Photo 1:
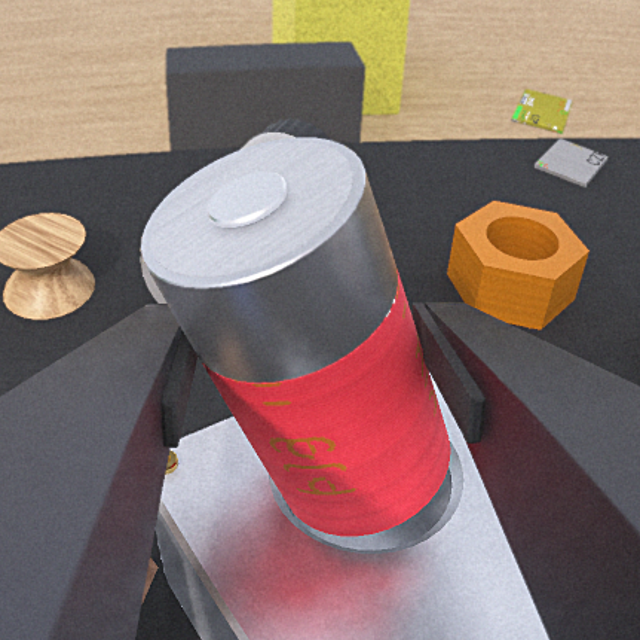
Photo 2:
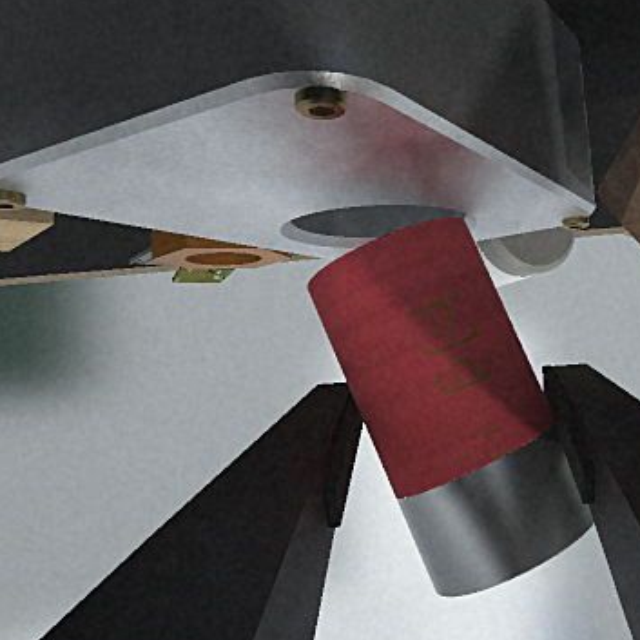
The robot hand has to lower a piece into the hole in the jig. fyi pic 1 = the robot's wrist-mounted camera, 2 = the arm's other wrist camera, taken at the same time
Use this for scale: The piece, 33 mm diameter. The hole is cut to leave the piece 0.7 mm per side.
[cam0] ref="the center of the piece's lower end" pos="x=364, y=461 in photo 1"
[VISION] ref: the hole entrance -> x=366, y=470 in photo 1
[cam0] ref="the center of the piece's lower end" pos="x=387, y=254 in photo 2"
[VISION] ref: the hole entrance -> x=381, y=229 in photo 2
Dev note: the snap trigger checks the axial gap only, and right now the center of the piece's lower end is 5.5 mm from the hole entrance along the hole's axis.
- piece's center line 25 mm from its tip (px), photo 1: x=325, y=375
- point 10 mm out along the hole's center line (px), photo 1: x=371, y=437
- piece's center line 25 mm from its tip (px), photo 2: x=439, y=372
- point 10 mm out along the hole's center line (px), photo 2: x=383, y=278
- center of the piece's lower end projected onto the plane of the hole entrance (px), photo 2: x=386, y=226
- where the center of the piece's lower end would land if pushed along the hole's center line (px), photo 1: x=361, y=479

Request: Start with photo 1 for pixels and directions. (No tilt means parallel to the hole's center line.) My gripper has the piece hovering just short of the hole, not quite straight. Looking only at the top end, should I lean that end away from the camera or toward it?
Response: Away from the camera.

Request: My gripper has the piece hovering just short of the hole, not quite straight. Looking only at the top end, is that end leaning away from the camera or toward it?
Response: Toward the camera.

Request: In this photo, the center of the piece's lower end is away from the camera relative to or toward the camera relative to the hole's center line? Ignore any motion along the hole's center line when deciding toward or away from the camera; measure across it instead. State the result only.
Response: toward

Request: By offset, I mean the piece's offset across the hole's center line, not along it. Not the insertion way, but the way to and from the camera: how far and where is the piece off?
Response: 2 mm too close to the camera

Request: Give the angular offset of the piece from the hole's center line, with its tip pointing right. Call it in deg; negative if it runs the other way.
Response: +19.4

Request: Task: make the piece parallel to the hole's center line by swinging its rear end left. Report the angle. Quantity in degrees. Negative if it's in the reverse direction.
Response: -19.4
